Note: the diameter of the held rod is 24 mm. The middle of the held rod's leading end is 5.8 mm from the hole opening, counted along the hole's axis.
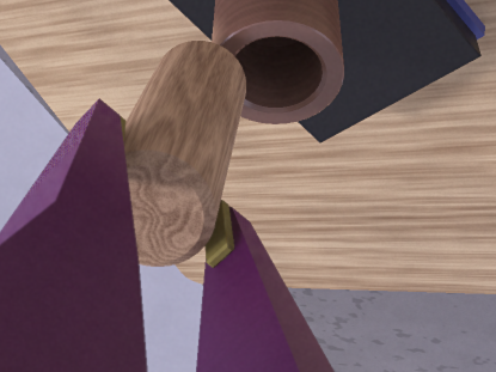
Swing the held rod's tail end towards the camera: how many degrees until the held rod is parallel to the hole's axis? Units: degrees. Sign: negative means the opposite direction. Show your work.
Tip at (200, 82)
50 mm back along its center line: (169, 162)
If it were straight, that would be at (186, 232)
The difference has a component of 56.4 px nearer to the camera
At about 3.19 px/mm, that's 56.4 / 3.19 = 17.7 mm
Its tail end leans asin(17.7 / 50) = 21° that way, so its tip points further from the camera
Answer: -21
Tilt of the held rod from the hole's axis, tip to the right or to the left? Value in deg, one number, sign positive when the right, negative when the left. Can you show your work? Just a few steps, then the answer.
Tip at (200, 82)
50 mm back along its center line: (169, 162)
If it were straight, that would be at (186, 232)
The difference has a component of 17.0 px to the left
At about 4.74 px/mm, that's 17.0 / 4.74 = 3.6 mm
Its tail end leans asin(3.6 / 50) = 4° that way, so its tip points to the right
Answer: 4
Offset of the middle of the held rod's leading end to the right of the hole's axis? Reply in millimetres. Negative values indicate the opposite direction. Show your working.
Tip at (200, 82), hole at (275, 76)
Gap along the axis ≈ 5.8 mm
Pushed straight in, it lands at (202, 68)
Its miss has a component of 73.9 px to the left
Scale that way ≈ 3.81 px/mm
Offset = 73.9 / 3.81 = 19.4 mm
Answer: -19.4
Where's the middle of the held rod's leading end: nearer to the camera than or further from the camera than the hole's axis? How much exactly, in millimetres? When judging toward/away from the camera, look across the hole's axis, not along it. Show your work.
Tip at (200, 82), hole at (275, 76)
Gap along the axis ≈ 5.8 mm
Pushed straight in, it lands at (202, 68)
Its miss has a component of 4.5 px nearer to the camera
Scale that way ≈ 2.94 px/mm
Offset = 4.5 / 2.94 = 1.5 mm
Answer: 1.5 mm nearer
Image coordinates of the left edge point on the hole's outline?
(229, 74)
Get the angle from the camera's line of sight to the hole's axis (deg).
40
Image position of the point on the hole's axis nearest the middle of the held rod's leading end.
(275, 90)
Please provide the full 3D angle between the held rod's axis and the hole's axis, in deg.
21
